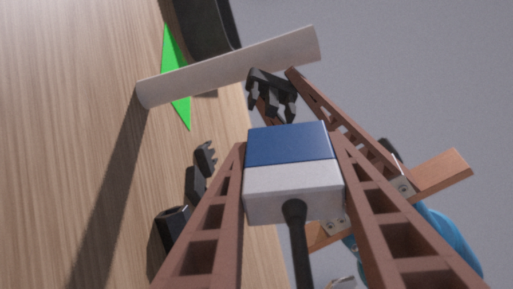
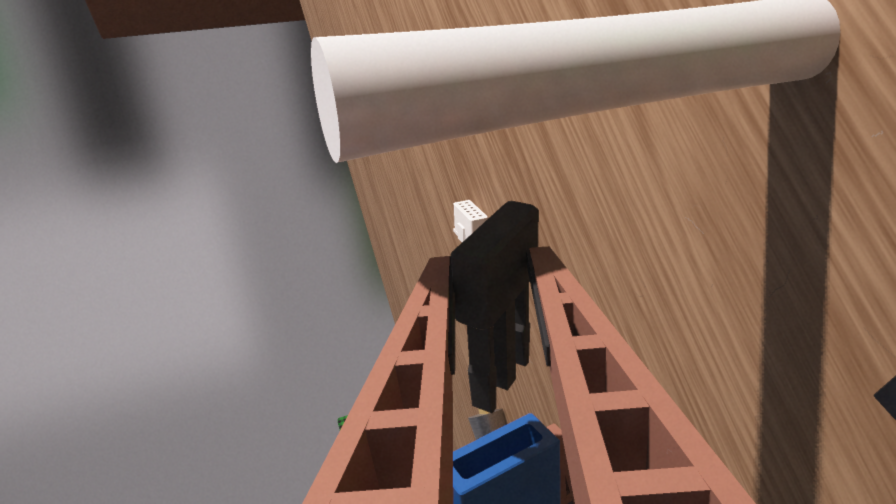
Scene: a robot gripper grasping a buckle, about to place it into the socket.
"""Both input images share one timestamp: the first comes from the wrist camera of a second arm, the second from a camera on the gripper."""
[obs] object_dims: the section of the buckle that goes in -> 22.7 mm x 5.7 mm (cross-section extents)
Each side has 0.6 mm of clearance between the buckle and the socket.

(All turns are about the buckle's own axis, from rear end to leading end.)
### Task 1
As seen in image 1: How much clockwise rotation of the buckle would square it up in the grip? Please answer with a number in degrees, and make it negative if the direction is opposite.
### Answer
+31
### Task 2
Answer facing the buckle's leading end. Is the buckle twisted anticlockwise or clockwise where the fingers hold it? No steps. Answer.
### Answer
anticlockwise
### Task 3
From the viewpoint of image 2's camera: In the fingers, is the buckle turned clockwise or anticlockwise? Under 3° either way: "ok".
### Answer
clockwise
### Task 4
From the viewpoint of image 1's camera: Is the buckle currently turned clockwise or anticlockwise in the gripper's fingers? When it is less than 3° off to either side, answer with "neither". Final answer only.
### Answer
anticlockwise
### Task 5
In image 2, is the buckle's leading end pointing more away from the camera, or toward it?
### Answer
away
